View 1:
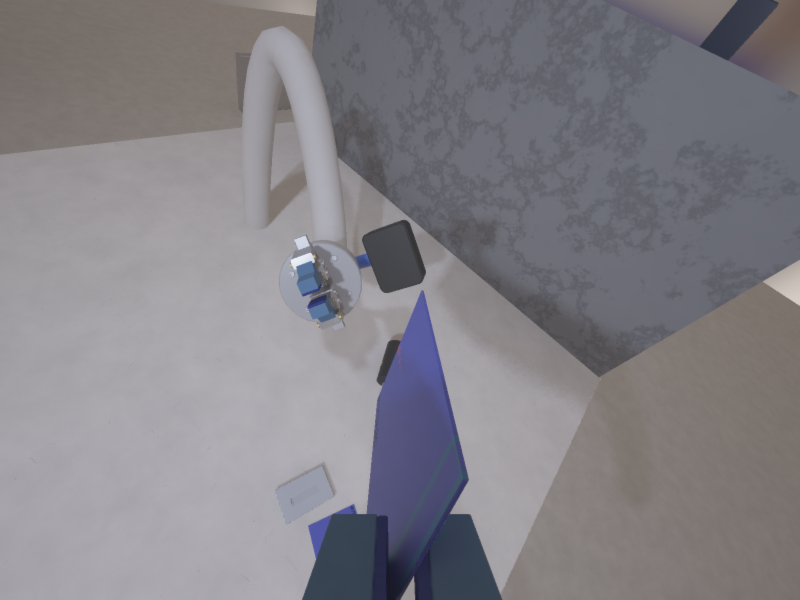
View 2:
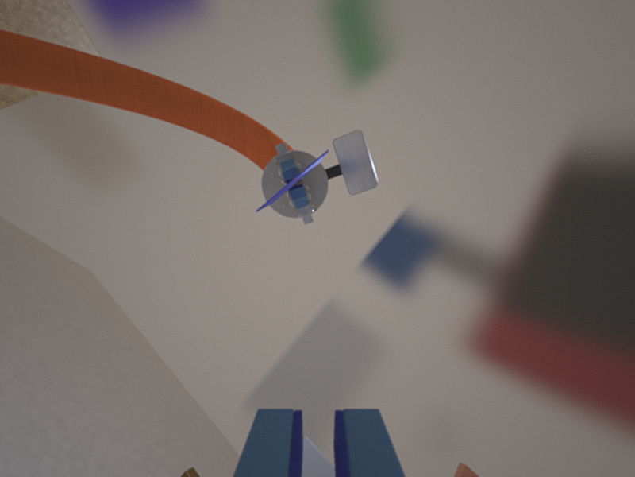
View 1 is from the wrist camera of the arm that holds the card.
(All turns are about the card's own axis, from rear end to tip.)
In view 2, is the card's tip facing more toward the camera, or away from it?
toward

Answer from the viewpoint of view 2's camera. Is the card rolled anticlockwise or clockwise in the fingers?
anticlockwise

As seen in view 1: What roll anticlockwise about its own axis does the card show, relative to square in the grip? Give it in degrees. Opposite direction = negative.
-20

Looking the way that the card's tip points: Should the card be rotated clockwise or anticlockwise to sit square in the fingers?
anticlockwise

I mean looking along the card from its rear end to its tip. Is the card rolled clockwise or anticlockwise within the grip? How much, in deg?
20° clockwise
